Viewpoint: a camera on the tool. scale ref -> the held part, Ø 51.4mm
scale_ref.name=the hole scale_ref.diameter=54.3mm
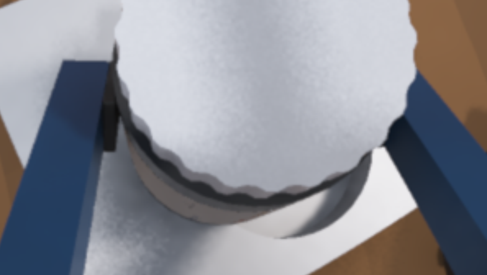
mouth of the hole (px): [286, 147]
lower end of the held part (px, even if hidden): [219, 137]
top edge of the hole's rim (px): [281, 58]
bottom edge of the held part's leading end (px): [221, 218]
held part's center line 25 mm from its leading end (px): [228, 120]
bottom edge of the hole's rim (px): [289, 238]
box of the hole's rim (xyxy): [194, 59, 372, 237]
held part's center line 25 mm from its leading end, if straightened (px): [235, 124]
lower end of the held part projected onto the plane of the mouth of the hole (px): [218, 138]
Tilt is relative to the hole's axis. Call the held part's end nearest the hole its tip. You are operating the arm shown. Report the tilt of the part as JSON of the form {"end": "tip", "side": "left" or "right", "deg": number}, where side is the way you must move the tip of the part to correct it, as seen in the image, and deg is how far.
{"end": "tip", "side": "left", "deg": 4.0}
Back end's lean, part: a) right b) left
b
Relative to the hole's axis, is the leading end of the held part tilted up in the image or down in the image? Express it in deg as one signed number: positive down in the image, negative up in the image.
2.5
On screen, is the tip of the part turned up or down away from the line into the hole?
down
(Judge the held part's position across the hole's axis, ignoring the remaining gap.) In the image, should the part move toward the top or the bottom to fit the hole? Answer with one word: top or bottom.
bottom
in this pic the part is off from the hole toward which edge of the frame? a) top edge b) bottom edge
a
